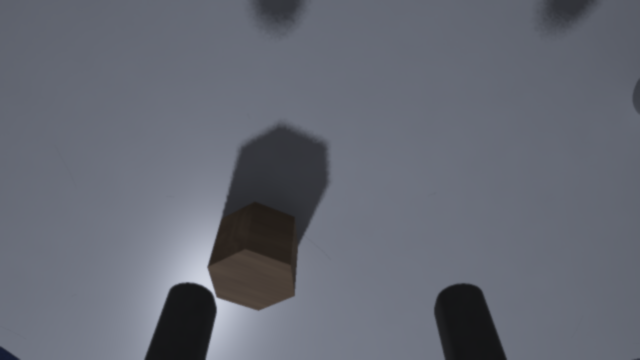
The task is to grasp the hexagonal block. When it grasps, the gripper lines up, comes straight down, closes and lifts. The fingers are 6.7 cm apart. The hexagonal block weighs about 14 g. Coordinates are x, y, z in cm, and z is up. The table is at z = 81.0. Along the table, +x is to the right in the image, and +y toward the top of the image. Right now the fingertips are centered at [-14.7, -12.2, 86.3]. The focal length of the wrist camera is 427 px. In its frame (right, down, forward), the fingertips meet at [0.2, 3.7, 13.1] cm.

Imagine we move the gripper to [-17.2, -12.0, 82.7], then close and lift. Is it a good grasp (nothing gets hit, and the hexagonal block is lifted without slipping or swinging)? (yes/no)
no

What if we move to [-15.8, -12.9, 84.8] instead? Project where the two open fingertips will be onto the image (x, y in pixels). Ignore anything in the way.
[197, 279] and [392, 279]

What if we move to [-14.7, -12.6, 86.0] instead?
[219, 302] and [431, 302]

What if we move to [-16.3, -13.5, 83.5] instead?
[195, 261] and [373, 262]

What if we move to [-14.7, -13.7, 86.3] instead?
[222, 330] and [427, 331]

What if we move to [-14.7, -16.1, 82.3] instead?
[247, 282] and [401, 283]

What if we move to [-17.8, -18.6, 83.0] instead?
[184, 327] and [330, 328]
